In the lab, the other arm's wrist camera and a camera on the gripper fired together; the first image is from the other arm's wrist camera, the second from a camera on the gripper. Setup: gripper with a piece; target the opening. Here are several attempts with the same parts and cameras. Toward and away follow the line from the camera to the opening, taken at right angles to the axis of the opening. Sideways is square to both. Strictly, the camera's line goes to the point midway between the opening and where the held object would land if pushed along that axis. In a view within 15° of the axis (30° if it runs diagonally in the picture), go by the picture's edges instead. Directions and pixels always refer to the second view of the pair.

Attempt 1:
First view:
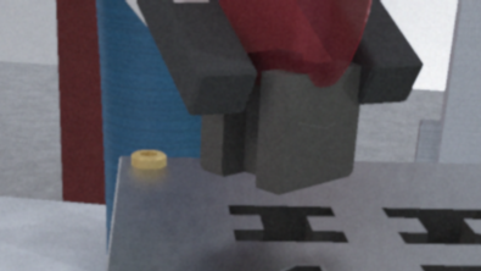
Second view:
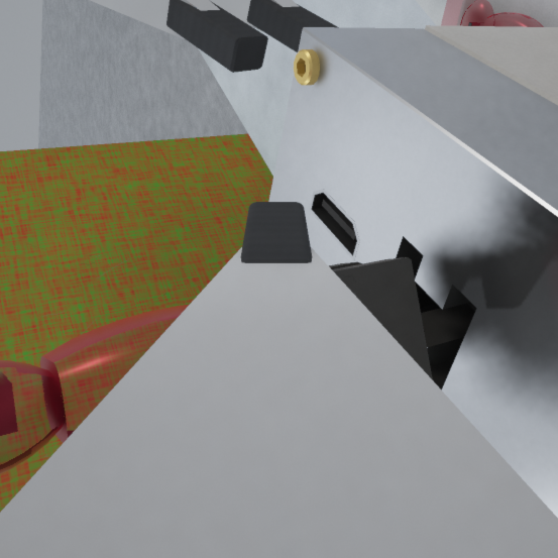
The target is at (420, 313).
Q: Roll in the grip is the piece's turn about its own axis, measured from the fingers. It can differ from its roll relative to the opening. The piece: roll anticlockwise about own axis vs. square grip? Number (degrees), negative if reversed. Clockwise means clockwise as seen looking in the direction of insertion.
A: 20
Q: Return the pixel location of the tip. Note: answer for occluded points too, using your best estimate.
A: (386, 317)
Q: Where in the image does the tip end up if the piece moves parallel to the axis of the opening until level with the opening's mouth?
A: (427, 307)

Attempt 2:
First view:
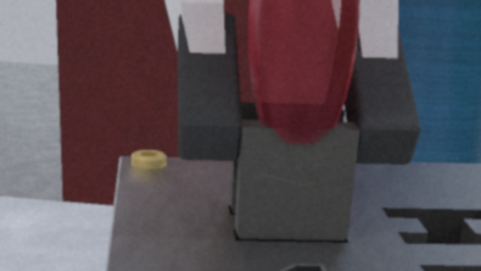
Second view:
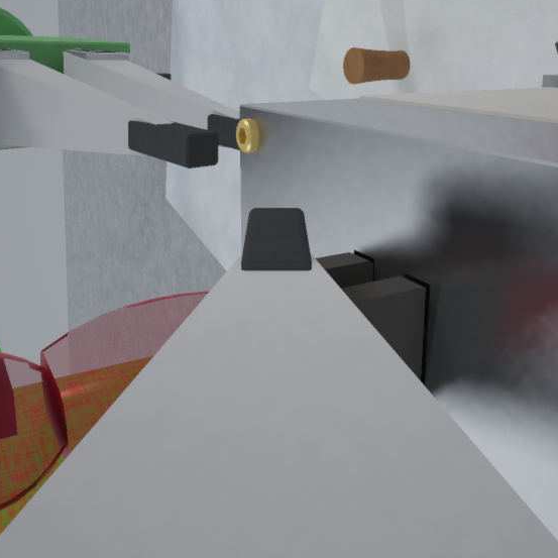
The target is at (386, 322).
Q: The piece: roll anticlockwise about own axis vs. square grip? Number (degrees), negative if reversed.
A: 0
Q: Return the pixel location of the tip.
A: (385, 322)
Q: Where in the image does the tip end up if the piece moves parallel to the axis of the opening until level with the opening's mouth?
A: (386, 322)

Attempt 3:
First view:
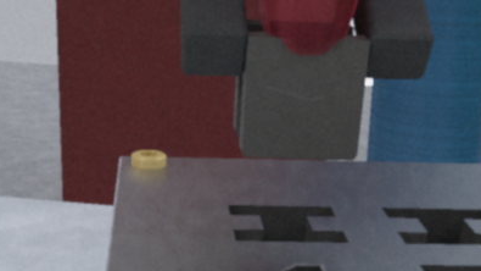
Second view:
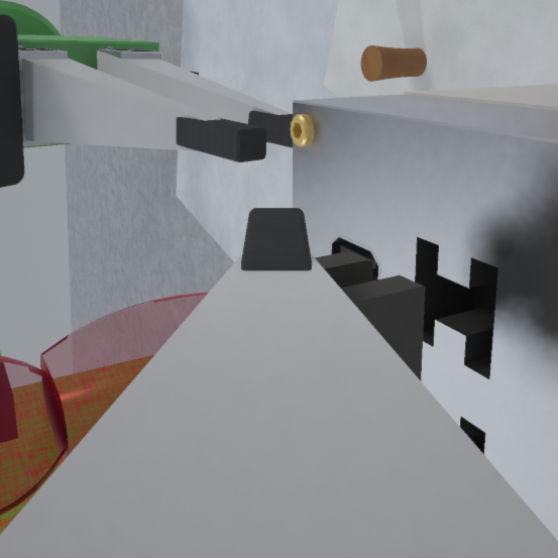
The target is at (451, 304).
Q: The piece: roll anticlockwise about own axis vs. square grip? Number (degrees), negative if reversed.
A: 0
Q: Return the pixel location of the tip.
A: (386, 321)
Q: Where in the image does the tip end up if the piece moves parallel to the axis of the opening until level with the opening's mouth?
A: (451, 304)

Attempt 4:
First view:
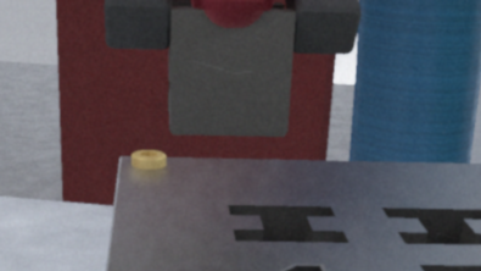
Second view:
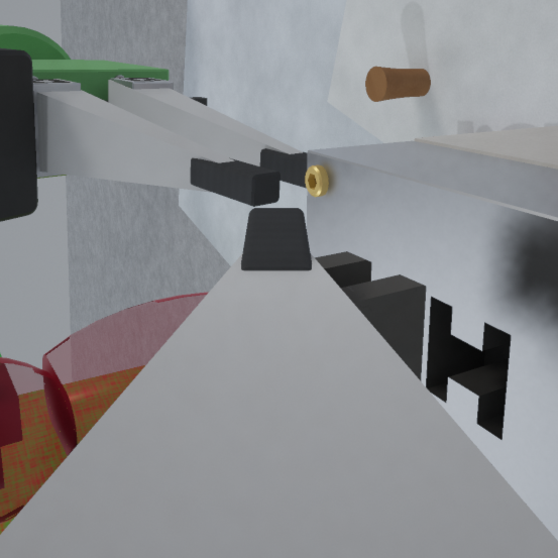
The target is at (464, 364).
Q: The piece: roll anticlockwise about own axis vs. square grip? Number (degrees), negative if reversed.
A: 0
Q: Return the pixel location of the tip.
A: (384, 320)
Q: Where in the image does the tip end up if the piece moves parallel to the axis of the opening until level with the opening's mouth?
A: (464, 301)

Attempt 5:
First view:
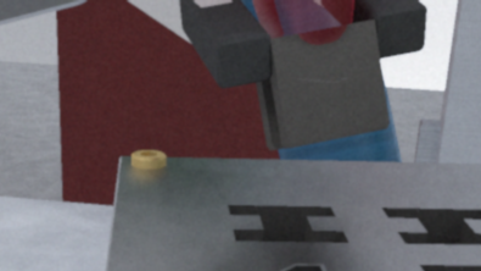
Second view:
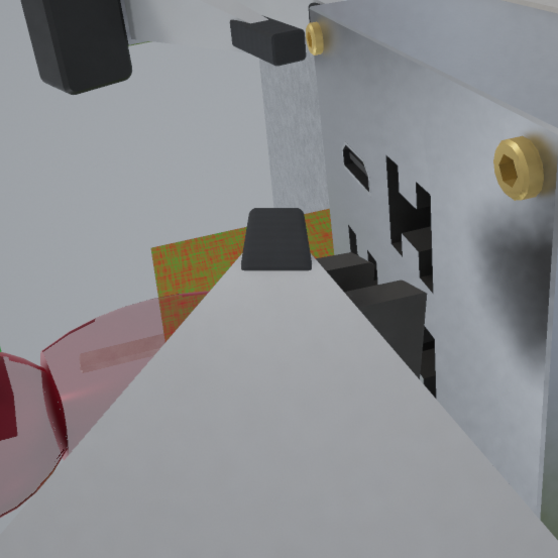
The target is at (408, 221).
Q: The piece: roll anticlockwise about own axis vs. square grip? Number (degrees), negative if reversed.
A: -2
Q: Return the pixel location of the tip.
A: (385, 324)
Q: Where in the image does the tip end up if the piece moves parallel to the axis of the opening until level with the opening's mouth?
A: (448, 308)
